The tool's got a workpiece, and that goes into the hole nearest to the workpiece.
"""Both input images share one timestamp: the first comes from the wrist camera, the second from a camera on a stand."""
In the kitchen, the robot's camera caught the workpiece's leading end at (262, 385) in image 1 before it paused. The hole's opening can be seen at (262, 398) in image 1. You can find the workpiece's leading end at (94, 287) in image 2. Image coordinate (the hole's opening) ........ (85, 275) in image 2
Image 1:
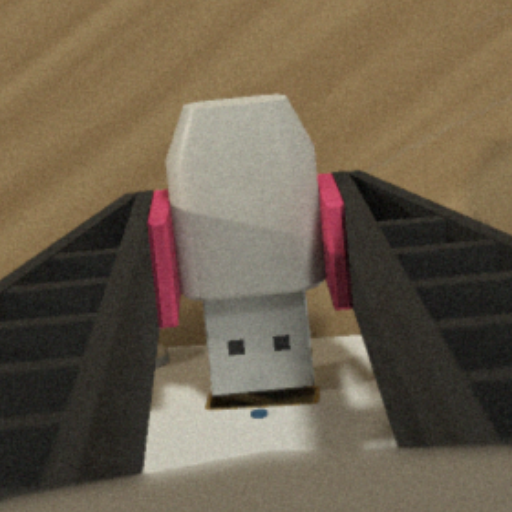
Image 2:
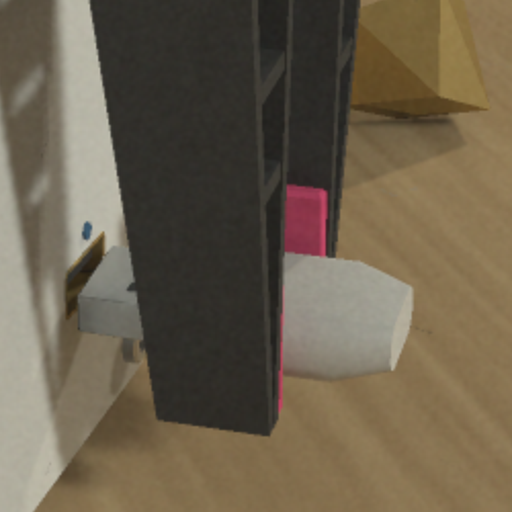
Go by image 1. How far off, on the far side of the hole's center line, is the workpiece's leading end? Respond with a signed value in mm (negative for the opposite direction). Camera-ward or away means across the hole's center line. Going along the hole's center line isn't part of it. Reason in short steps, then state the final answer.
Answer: Image 1: tip at (262, 385), hole at (262, 398)
Image 2: tip at (94, 287), hole at (85, 275)
Let g be the gap along the axis, d the offset away from image 1's camera, and s the offset to the right in image 1
s ≈ 0.2 mm
In image 1 it looks 1.5 mm out along the axis: 0.93 g + 0.36 d = 1.5
In image 2 it looks 1.2 mm across the axis (down is positive): 0.86 d + 0.51 s = 1.2
Solving: g = 1.1 mm, d = 1.3 mm
Answer: 1.3

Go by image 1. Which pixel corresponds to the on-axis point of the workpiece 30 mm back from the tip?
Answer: (238, 135)

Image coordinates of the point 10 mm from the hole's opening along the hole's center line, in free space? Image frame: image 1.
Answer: (254, 316)

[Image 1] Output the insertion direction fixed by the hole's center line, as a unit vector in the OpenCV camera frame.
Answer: [0.10, 0.98, 0.14]

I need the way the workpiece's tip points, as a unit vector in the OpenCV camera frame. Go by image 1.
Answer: [0.10, 0.98, 0.14]

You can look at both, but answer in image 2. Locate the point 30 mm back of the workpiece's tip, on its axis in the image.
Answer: (364, 323)

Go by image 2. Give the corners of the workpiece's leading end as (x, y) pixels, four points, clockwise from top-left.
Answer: (110, 244), (112, 279), (77, 332), (75, 296)

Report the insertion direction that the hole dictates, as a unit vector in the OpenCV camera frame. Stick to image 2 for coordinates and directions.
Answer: [-0.96, -0.11, 0.27]

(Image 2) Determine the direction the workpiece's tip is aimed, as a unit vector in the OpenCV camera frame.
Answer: [-0.96, -0.11, 0.27]

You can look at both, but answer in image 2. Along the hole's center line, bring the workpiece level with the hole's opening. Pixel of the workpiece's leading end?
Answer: (85, 286)

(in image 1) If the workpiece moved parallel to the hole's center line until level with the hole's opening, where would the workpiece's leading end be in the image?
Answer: (263, 393)
